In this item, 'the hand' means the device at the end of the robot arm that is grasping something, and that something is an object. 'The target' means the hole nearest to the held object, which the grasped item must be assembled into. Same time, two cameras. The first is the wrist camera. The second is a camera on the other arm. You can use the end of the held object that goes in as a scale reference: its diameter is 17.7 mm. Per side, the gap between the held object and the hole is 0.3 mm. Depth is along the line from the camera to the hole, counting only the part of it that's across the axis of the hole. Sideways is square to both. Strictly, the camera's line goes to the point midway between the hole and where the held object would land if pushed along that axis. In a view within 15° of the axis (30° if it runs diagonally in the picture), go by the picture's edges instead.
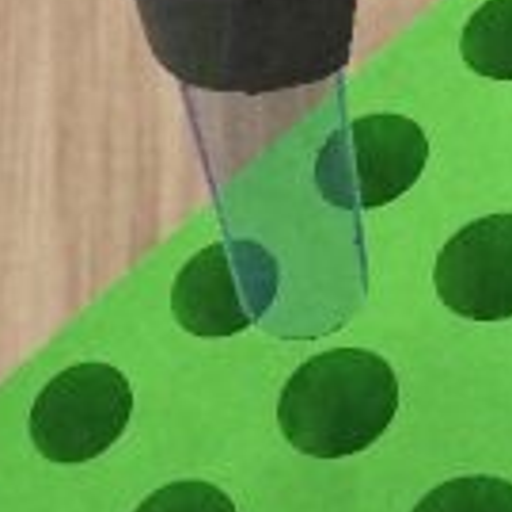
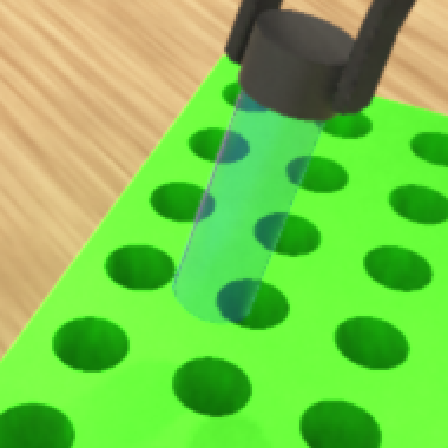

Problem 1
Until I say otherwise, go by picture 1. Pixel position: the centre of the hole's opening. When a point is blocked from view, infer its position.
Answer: [336, 401]
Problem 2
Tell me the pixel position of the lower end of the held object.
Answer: [304, 286]
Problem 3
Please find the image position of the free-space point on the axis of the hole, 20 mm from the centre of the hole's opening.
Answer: [295, 331]
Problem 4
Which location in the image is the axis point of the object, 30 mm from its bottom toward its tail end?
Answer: [276, 151]
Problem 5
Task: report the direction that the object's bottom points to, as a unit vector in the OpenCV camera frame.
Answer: [0.23, 0.37, 0.90]
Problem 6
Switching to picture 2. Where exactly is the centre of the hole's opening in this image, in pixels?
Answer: [212, 385]
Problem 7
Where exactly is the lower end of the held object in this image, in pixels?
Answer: [210, 299]
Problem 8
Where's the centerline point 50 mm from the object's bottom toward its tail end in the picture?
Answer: [281, 109]
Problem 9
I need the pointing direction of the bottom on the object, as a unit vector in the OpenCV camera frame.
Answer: [-0.27, 0.83, 0.49]
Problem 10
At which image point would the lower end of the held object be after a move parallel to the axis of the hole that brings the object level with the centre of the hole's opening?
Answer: [200, 364]
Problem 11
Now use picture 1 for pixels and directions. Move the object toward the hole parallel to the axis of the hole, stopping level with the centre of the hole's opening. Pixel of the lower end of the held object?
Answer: [344, 361]
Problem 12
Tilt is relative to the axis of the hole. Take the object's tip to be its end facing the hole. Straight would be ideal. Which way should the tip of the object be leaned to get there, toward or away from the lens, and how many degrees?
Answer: Toward the lens, 7.1°
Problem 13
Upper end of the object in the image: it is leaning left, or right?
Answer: right
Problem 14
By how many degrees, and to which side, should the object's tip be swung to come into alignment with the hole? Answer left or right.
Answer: 8.7 degrees, right
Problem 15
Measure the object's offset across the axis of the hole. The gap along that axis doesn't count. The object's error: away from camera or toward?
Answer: Away from the camera.
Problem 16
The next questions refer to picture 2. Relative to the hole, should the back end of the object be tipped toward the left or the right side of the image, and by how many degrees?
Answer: Toward the left side, 10.2 degrees
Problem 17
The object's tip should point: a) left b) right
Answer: b
